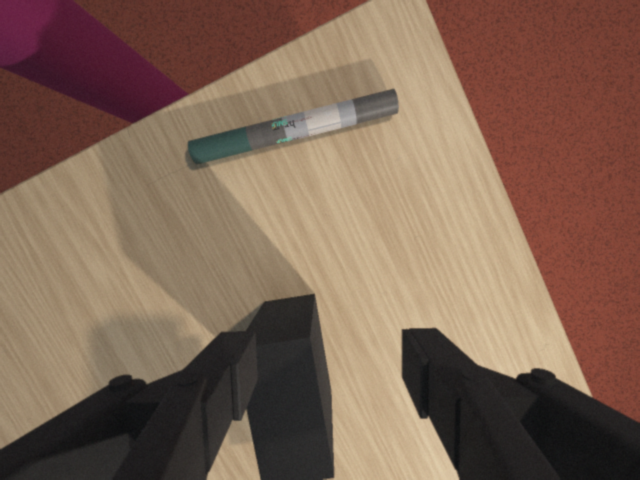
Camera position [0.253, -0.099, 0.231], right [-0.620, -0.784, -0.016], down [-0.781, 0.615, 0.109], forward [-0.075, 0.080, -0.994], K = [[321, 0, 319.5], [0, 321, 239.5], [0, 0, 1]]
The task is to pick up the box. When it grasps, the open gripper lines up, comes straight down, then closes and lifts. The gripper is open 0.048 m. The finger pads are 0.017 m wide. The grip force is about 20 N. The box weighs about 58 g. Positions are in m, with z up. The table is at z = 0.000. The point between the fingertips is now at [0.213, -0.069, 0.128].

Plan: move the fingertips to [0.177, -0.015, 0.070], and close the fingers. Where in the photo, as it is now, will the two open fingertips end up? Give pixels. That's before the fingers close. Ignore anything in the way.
[246, 414] and [335, 412]

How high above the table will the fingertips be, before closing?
0.070 m

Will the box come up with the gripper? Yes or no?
Yes

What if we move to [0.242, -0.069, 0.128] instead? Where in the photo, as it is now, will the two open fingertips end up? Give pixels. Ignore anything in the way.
[200, 288] and [347, 285]

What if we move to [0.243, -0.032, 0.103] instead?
[156, 325] and [271, 323]

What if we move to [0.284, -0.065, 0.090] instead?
[165, 198] and [275, 196]

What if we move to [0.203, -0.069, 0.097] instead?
[287, 339] and [398, 337]

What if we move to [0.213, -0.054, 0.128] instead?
[223, 380] and [366, 378]

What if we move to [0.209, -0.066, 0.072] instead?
[280, 313] and [374, 311]

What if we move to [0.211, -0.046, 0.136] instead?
[202, 413] and [354, 411]

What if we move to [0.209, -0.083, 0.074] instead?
[307, 293] and [403, 291]
